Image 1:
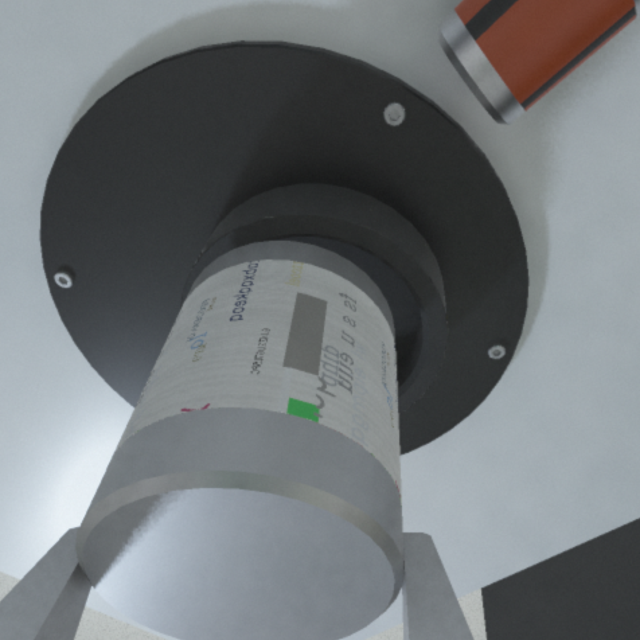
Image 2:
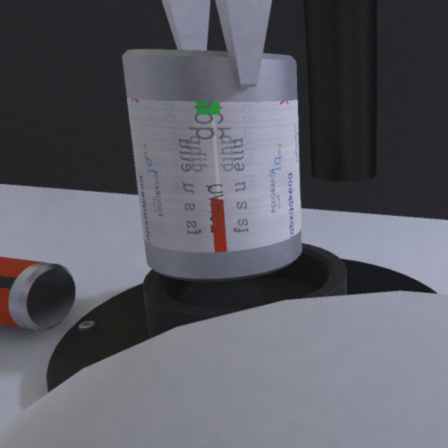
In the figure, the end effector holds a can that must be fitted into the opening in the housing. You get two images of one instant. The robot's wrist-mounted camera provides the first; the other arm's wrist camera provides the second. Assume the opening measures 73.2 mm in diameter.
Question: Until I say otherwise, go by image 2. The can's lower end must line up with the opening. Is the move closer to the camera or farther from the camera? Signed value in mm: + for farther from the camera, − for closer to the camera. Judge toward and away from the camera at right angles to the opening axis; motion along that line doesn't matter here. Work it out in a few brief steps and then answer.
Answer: Image 2: leading end at (227, 256), opening at (249, 271)
Image 1: leading end at (291, 332), opening at (314, 340)
Let g be the gap along the axis, d the offset away from image 2's camera, and s the offset to the right in image 2
s ≈ -8.9 mm
In image 2 it looks 7.1 mm out along the axis: 0.93 g + 0.38 d + 0.01 s = 7.1
In image 1 it looks -7.5 mm across the axis (right is positive): 1.0 d - 0.08 s = -7.5
Solving: g = 11.1 mm, d = -8.2 mm
Final answer: 8.2
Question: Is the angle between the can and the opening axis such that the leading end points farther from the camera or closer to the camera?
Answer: closer
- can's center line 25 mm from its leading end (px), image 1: (280, 385)
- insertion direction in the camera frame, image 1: [0.04, -0.64, 0.76]
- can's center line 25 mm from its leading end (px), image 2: (223, 200)
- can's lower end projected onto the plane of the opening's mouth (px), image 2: (229, 279)
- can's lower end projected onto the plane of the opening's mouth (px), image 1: (296, 312)
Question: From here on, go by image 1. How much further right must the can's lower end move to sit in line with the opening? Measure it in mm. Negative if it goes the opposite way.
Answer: 7.8
